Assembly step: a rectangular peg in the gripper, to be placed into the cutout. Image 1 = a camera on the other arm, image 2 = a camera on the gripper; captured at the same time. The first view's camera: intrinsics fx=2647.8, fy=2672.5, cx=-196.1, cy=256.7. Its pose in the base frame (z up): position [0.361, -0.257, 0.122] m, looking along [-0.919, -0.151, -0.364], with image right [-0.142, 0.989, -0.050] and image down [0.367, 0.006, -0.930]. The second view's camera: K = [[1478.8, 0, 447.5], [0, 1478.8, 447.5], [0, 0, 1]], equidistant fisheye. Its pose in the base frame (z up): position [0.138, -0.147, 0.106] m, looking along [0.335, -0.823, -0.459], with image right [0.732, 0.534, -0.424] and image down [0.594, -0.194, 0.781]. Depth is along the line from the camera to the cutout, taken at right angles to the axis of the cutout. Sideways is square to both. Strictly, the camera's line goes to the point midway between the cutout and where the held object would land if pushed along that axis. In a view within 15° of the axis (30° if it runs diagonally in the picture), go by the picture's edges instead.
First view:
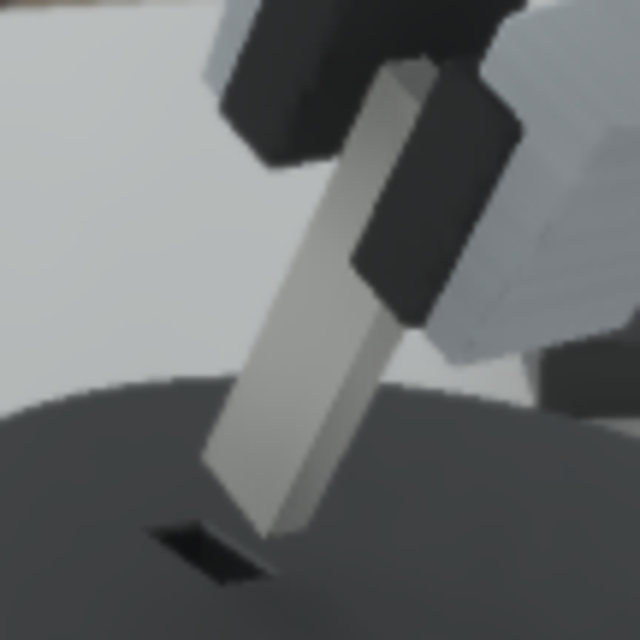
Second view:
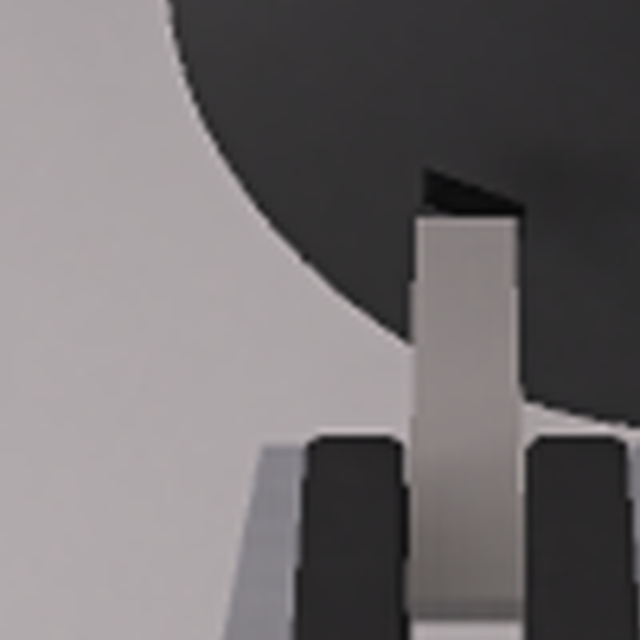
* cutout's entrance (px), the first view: (211, 551)
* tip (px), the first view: (253, 492)
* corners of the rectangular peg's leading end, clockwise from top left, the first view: (201, 456), (241, 446), (305, 527), (264, 539)
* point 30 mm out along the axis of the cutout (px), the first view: (250, 185)
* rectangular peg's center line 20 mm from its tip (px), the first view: (343, 306)
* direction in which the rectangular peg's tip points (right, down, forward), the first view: [-0.22, 0.73, 0.64]
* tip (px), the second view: (465, 231)
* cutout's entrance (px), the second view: (472, 208)
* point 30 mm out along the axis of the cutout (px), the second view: (325, 434)
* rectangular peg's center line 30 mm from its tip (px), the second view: (466, 507)
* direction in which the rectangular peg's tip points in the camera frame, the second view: [0.00, -0.82, 0.57]
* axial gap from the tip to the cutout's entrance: 5.3 mm
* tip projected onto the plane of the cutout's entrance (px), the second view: (488, 195)
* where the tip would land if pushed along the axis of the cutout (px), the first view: (246, 554)

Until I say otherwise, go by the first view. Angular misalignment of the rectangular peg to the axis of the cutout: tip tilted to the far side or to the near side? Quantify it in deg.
far side, 20 degrees

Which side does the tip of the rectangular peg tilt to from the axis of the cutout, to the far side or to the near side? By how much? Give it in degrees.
far side, 20 degrees
